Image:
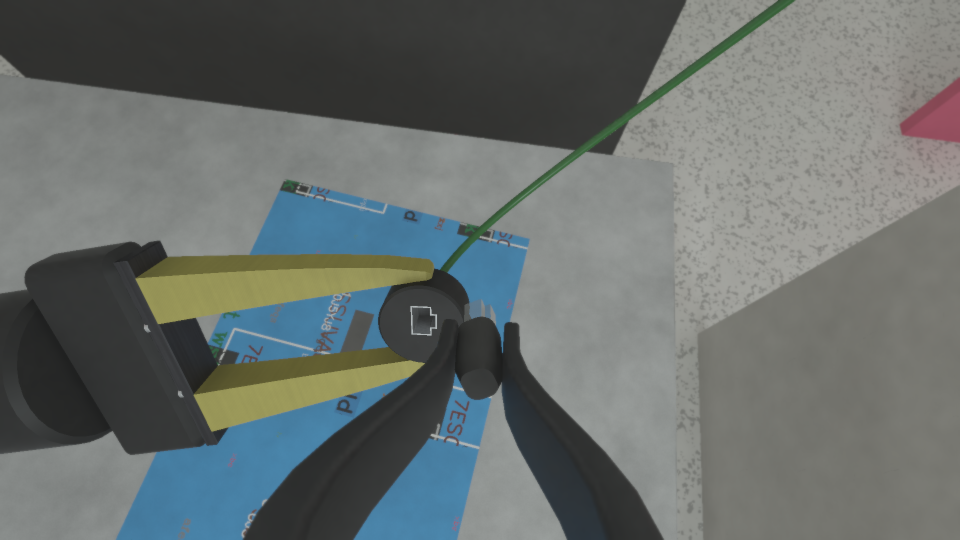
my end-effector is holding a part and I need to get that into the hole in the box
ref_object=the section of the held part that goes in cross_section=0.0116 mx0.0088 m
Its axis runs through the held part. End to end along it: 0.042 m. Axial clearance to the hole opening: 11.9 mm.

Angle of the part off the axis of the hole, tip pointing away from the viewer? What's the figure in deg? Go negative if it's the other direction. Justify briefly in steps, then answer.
If it were straight, the part would be seen about 29° from end-on
It's seen about 29° from end-on
Its rear end leans 29 - 29 = 0°
Answer: 0

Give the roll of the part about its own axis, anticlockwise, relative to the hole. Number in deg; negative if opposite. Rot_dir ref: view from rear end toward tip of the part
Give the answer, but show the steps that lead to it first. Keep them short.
Across its tip, its midline runs from (468, 318) to (490, 310)
Matched to the hole, that would run from (467, 313) to (490, 314)
So it's rolled about 24° anticlockwise
Answer: +24

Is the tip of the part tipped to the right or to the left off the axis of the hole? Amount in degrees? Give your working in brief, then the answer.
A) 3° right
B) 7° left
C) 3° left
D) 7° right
Tip at (479, 314)
30 mm back along its center line: (479, 360)
If it were straight, that would be at (473, 360)
The difference has a component of 5.4 px to the right
At about 3.14 px/mm, that's 5.4 / 3.14 = 1.7 mm
Its rear end leans asin(1.7 / 30) = 3° that way, so its tip points to the left
Answer: C

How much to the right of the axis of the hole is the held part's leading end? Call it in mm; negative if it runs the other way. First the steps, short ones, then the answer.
Tip at (479, 314), hole at (421, 320)
Gap along the axis ≈ 11.9 mm
Pushed straight in, it lands at (480, 299)
Its miss has a component of 53.4 px to the right
Scale that way ≈ 2.5 px/mm
Offset = 53.4 / 2.5 = 21.4 mm
Answer: +21.4

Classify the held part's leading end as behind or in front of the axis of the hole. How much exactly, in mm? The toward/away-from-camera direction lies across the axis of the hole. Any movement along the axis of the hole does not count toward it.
15.5 mm in front

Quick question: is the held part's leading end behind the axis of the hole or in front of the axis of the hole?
In front
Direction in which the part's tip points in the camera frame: [0.00, -0.41, 0.91]
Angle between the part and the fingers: 4°
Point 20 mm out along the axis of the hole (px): (412, 348)
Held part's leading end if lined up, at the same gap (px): (416, 336)
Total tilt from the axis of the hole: 3°
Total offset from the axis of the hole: 26.4 mm
